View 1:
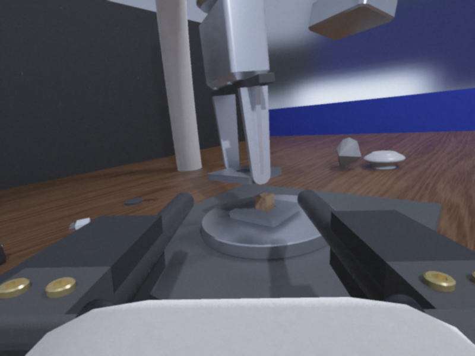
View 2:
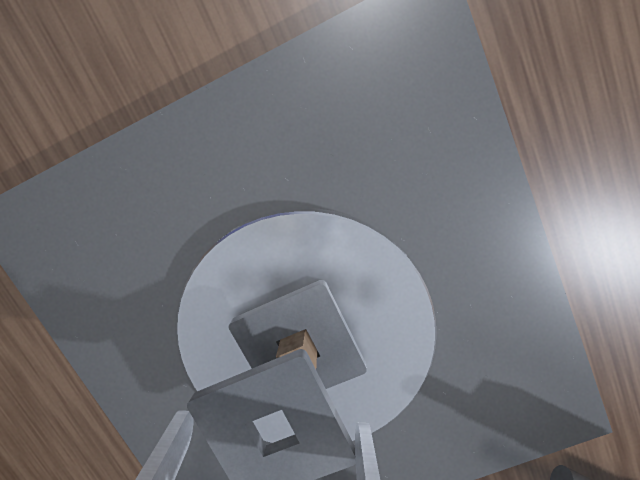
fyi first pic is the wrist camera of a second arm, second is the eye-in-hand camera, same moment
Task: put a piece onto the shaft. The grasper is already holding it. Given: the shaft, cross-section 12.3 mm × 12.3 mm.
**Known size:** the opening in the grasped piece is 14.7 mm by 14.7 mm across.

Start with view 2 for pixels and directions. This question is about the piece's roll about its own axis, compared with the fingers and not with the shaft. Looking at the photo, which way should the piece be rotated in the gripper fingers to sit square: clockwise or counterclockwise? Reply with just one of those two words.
clockwise
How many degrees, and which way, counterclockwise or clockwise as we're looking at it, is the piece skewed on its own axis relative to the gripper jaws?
28.9 degrees counterclockwise
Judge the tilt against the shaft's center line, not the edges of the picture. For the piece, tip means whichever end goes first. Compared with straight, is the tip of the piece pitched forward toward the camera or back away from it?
The tip is pitched back away from the camera.
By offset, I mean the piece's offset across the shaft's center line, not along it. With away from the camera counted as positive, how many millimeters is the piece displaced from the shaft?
14.4 mm
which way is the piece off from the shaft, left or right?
left
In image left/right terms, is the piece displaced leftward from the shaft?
Yes
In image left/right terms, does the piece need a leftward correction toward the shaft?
No
